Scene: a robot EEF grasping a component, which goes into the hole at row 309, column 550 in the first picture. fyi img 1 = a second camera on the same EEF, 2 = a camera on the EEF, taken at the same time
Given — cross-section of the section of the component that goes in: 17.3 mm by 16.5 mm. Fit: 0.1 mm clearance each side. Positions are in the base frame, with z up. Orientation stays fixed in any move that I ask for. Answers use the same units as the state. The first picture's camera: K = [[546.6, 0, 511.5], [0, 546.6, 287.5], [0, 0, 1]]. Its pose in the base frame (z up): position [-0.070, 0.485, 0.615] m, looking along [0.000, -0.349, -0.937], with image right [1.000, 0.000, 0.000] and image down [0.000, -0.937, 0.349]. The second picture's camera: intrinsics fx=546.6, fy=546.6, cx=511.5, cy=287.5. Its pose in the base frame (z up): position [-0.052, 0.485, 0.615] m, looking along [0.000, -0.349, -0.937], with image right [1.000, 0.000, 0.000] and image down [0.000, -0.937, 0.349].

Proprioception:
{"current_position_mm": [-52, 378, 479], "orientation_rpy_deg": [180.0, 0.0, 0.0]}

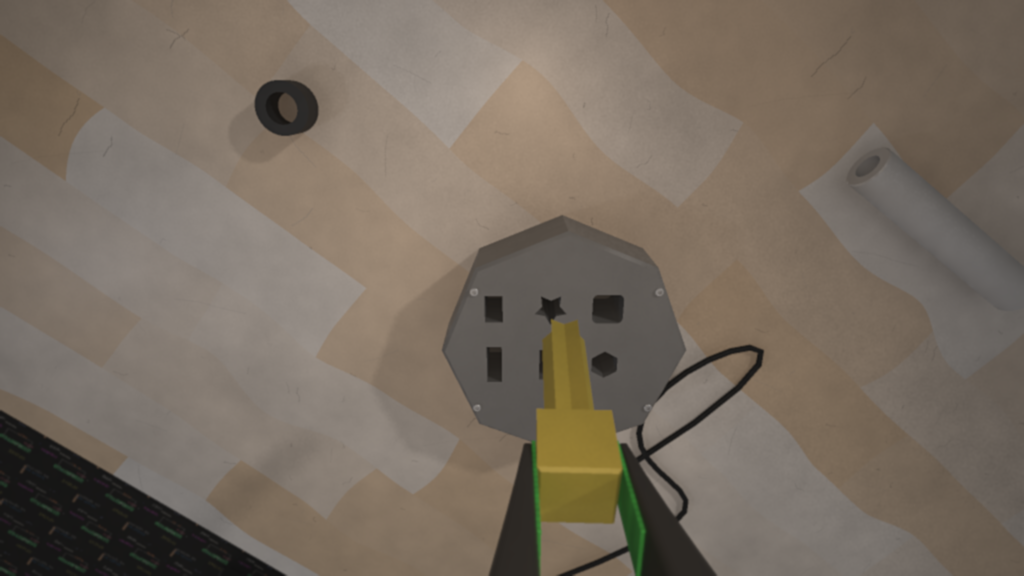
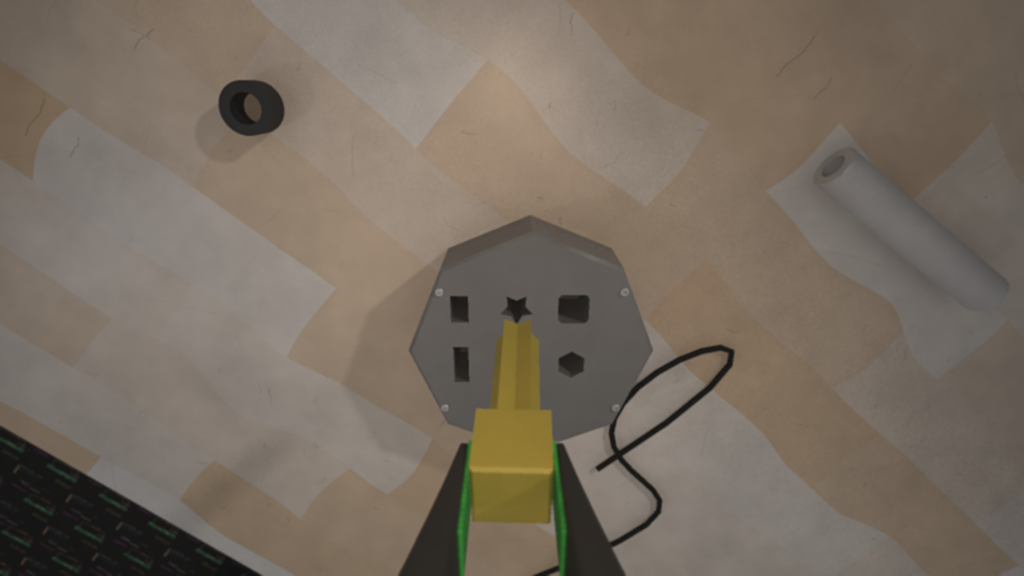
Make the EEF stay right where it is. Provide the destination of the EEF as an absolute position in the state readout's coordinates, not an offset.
[-52, 378, 479]
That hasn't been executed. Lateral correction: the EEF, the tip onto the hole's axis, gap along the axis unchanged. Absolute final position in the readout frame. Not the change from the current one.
[-52, 358, 479]
